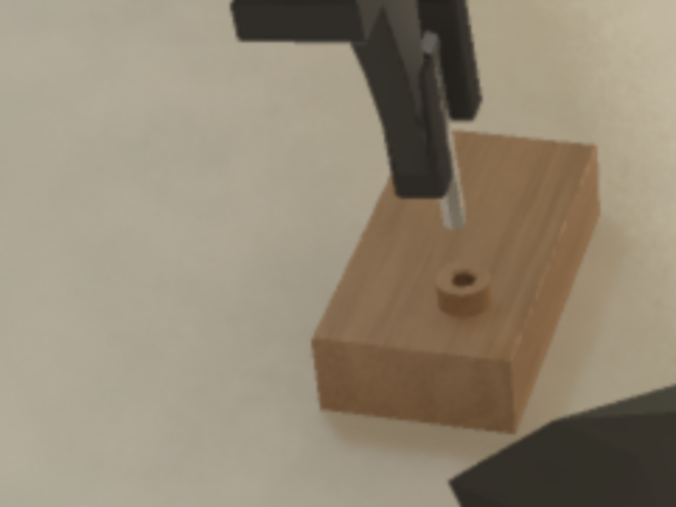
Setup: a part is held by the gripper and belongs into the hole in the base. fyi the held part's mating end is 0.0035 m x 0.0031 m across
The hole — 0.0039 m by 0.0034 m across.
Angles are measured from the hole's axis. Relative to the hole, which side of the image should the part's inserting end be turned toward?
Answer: Left
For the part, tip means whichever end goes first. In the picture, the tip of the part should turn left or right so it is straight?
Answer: left
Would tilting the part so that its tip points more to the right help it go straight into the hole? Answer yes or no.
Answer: no
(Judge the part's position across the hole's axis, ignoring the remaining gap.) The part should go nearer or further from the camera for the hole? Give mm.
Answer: Further, 2.3 mm.
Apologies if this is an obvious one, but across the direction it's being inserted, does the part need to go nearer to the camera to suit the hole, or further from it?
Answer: further
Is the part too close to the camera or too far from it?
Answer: Too close
